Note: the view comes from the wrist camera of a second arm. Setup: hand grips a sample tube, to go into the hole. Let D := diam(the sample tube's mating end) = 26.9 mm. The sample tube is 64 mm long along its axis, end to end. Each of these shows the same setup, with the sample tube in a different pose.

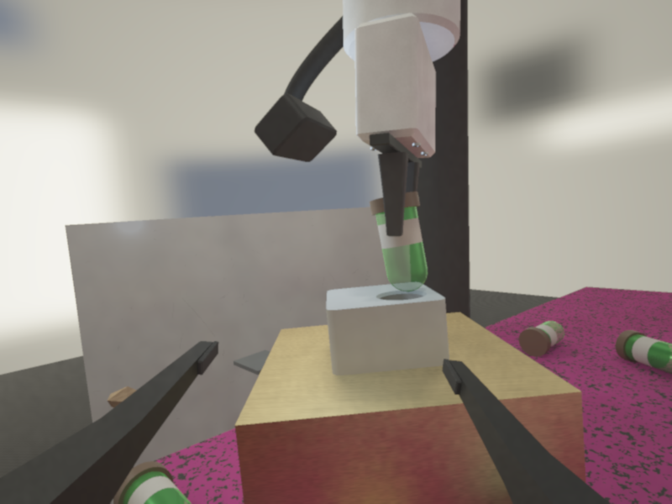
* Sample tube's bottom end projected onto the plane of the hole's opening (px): [410, 291]
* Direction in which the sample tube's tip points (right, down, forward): [0.19, 0.98, 0.03]
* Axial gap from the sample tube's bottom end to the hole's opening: 0.4 mm

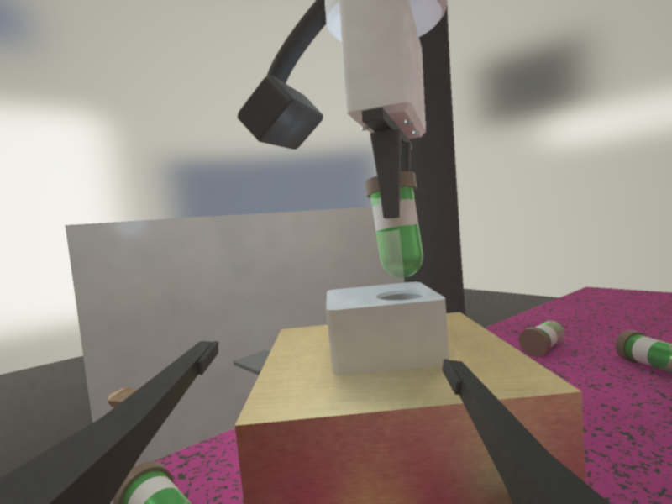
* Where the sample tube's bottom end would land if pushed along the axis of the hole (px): [406, 295]
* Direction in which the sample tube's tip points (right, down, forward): [0.14, 0.99, -0.04]
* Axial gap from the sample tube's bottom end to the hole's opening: 12.0 mm

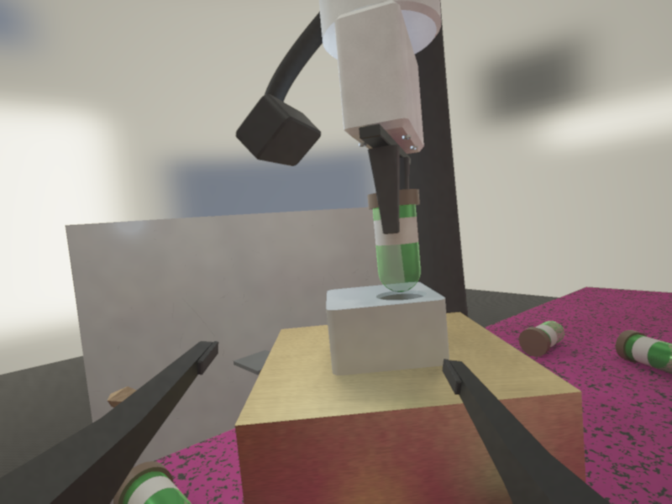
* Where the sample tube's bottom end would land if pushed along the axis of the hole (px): [401, 294]
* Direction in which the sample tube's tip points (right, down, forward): [0.09, 0.99, 0.07]
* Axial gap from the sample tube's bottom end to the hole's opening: 2.3 mm
